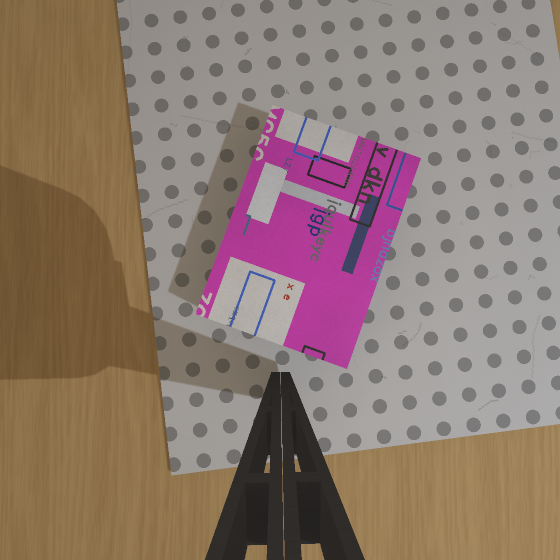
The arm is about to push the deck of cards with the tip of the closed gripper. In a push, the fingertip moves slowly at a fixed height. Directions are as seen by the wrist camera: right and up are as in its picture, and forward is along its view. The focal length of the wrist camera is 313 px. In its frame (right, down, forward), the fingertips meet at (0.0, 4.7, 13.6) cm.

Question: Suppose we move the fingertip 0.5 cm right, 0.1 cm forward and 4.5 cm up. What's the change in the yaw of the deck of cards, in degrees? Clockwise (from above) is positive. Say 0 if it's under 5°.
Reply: 0
